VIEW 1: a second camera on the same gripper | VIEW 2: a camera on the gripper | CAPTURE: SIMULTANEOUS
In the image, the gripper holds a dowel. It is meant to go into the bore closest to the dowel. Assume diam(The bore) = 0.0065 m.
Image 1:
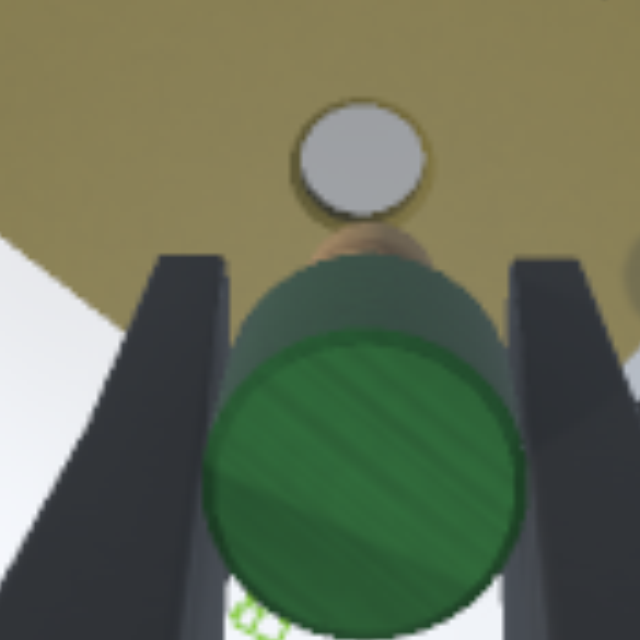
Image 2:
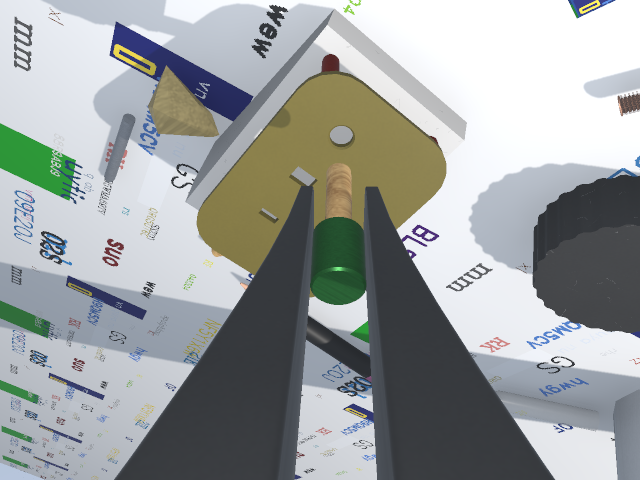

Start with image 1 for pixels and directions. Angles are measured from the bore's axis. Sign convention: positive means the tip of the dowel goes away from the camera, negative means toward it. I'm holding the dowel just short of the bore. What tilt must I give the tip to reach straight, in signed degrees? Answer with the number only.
-8

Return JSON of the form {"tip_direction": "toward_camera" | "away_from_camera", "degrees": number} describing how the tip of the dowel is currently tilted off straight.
{"tip_direction": "away_from_camera", "degrees": 8}
